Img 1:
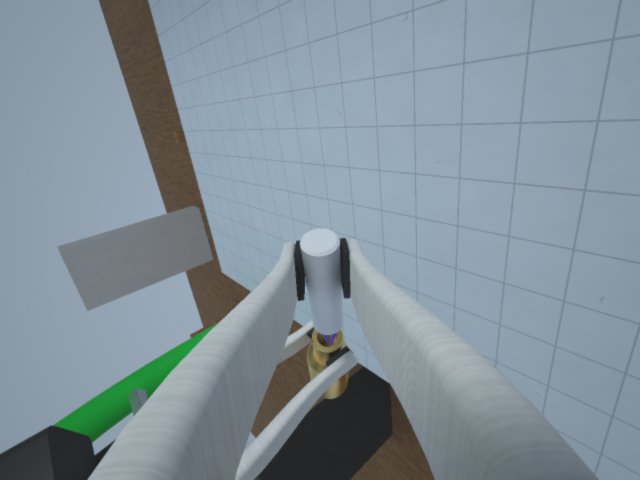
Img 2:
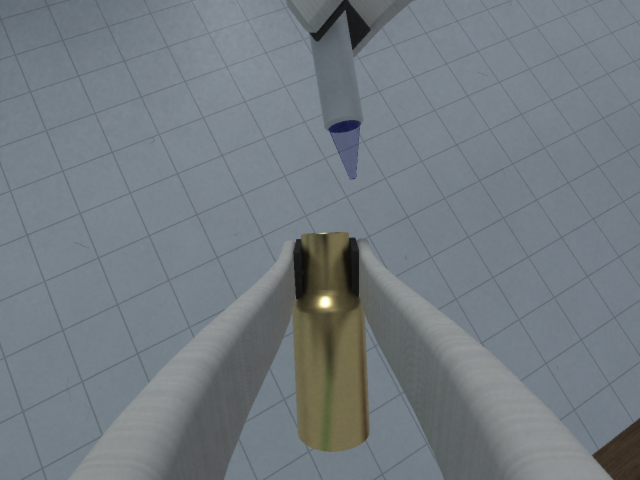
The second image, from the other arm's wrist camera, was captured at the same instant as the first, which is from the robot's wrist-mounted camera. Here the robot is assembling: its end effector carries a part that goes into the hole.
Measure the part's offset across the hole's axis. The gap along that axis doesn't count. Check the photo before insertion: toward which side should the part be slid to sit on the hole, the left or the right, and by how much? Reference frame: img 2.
The left, 11 mm
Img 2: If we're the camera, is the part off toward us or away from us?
toward us
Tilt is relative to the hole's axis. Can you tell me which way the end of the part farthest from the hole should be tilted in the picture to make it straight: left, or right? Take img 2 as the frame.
Right
